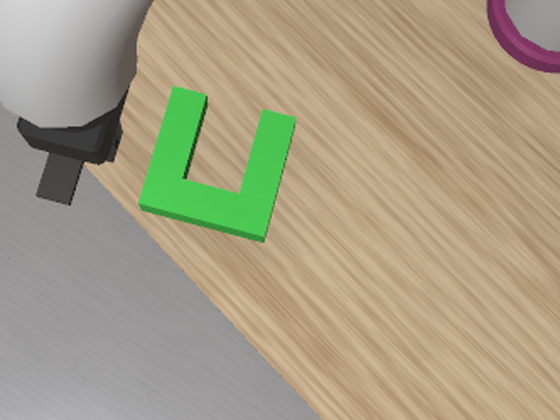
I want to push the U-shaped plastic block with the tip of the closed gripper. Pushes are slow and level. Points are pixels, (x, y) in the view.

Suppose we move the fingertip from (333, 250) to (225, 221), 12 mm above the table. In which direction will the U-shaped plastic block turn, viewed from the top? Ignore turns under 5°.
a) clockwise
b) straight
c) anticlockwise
a
